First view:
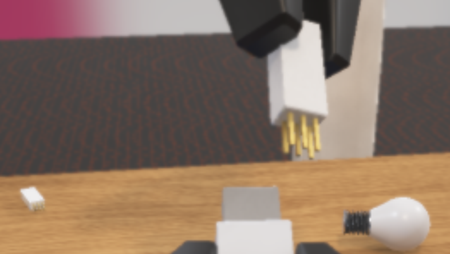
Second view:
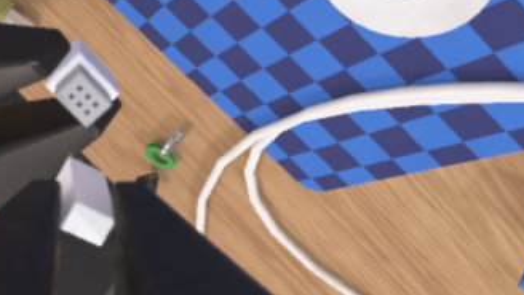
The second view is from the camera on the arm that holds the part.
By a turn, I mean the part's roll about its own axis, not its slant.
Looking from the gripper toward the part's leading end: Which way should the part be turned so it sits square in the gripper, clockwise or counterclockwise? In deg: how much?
counterclockwise, 27 degrees
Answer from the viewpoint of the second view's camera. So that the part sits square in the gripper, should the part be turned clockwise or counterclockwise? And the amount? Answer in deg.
counterclockwise, 27 degrees
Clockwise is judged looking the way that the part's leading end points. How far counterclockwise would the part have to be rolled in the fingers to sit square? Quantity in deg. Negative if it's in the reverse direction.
+27
